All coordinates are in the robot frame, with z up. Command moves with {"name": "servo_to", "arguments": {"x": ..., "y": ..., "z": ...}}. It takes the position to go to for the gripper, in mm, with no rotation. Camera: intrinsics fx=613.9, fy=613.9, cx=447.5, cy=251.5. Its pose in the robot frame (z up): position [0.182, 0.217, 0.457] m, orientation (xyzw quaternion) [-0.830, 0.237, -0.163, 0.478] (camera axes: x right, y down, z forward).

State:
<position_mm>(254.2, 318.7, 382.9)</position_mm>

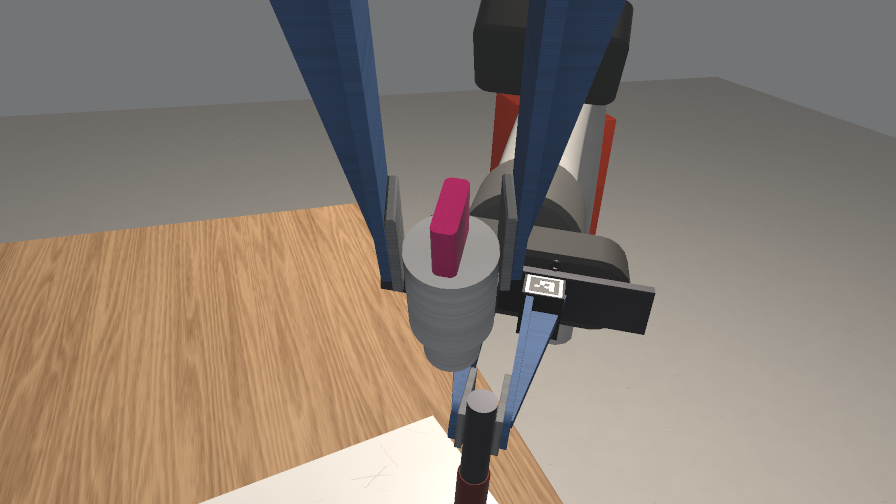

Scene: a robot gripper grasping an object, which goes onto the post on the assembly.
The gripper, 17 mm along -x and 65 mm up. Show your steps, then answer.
Now at (254.2, 318.7, 382.9)
Move by (-17.0, 0.0, 65.0)
x: 254.2 - 17.0 = 237.2
y: 318.7 + 0.0 = 318.7
z: 382.9 + 65.0 = 447.9
Final answer: {"name": "servo_to", "arguments": {"x": 237.2, "y": 318.7, "z": 447.9}}
